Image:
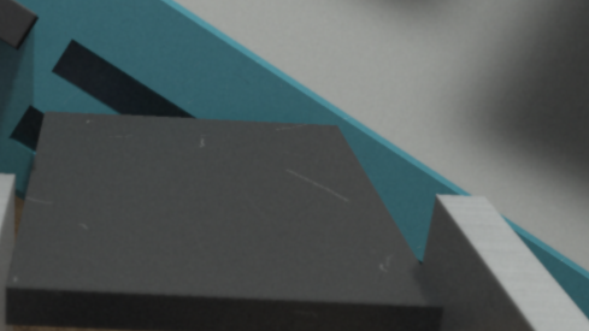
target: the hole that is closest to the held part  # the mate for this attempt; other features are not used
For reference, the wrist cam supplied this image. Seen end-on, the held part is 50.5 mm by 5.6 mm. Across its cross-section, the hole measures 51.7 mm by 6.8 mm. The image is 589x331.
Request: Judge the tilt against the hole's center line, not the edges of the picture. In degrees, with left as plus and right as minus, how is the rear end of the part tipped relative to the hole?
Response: +7°
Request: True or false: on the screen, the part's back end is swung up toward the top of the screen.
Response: False
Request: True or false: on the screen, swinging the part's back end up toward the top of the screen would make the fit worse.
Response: False
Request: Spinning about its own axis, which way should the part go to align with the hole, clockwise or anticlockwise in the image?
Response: It should go clockwise.
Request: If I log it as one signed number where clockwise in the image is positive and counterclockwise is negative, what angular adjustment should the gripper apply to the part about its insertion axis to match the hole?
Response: 31°
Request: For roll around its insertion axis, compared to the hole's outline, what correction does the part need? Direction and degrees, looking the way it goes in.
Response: Clockwise 31°
